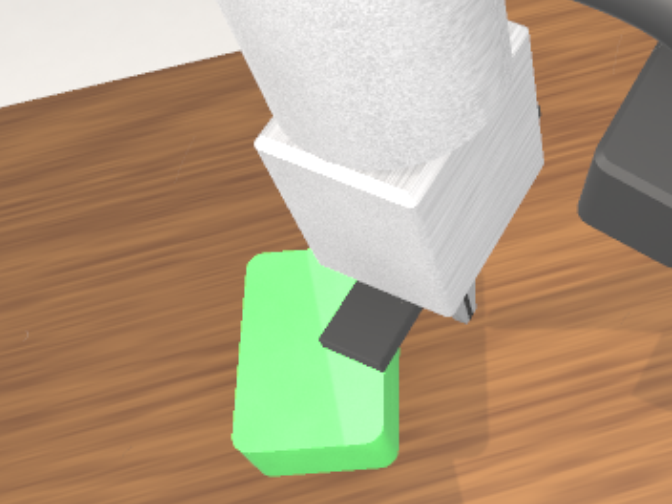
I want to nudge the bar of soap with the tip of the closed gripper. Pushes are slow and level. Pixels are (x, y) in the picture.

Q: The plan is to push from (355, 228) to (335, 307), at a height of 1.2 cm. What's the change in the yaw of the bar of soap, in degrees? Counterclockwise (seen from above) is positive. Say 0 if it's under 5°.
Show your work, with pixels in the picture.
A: In the picture, it goes mostly down.
The center of mass is at (321, 358).
The push's line passes through the center of mass.
Pushing down, through the center of mass, slides it with almost no turn.
Answer: 0
